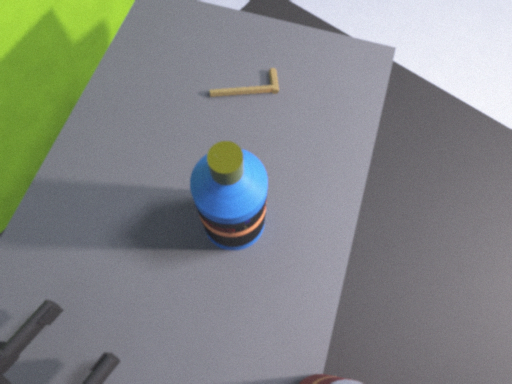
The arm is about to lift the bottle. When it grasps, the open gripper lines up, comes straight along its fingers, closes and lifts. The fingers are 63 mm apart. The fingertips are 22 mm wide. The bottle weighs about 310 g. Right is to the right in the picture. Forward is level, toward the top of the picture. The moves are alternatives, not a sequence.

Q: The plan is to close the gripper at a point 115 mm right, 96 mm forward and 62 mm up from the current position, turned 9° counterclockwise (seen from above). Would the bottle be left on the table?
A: Yes.

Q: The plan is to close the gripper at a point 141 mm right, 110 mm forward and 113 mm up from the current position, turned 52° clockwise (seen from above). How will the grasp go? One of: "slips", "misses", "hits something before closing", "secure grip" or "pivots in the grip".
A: secure grip

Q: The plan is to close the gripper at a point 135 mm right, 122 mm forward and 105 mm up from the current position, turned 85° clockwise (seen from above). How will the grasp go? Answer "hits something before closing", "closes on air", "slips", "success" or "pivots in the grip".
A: success

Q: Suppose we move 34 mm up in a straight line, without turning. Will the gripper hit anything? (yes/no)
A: no

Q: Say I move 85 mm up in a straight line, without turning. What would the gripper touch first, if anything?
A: Nothing
